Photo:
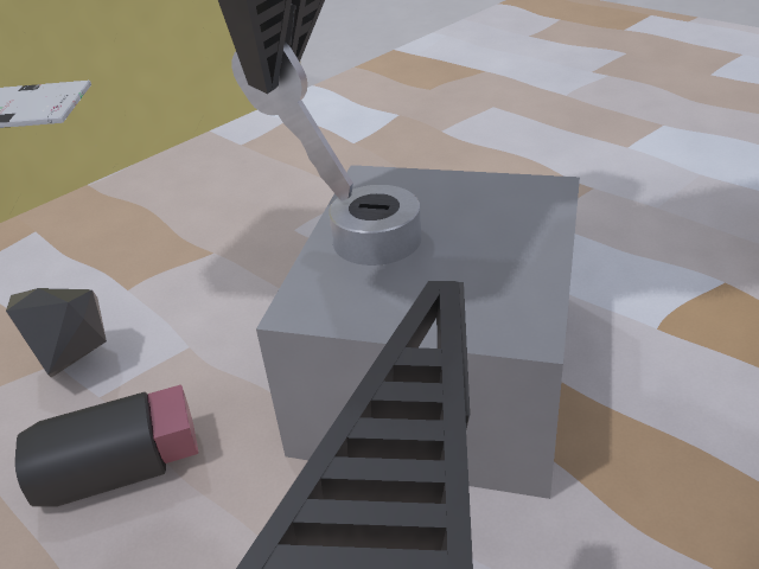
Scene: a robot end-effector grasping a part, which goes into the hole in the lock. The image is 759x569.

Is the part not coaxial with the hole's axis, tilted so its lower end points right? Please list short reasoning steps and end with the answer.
Lower end at (346, 198)
30 mm back along its center line: (288, 106)
If it were straight, that would be at (334, 98)
The difference has a component of 48.4 px left
At about 3.76 px/mm, that's 48.4 / 3.76 = 12.9 mm
Its top leans asin(12.9 / 30) = 25° that way, so its lower end points right
=> Yes
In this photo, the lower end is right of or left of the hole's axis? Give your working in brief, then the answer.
Lower end at (346, 198), hole at (374, 206)
Gap along the axis ≈ 1.8 mm
Pushed straight in, it lands at (347, 203)
Its miss has a component of 26.5 px left
Scale that way ≈ 3.53 px/mm
Offset = 26.5 / 3.53 = 7.5 mm
=> Left
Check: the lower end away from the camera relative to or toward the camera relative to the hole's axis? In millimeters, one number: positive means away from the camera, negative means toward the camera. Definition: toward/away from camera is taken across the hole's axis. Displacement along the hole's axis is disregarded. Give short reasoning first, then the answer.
Lower end at (346, 198), hole at (374, 206)
Gap along the axis ≈ 1.8 mm
Pushed straight in, it lands at (347, 203)
Its miss has a component of 5.7 px away from the camera
Scale that way ≈ 1.81 px/mm
Offset = 5.7 / 1.81 = 3.1 mm
=> +3.1
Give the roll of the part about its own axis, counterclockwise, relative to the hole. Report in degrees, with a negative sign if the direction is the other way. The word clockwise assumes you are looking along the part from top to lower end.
-12
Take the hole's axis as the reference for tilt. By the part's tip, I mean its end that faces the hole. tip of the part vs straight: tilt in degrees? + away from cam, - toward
-18°
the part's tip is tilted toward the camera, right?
yes
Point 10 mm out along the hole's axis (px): (371, 175)
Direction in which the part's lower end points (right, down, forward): [0.52, 0.80, 0.30]
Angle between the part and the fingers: 48 degrees
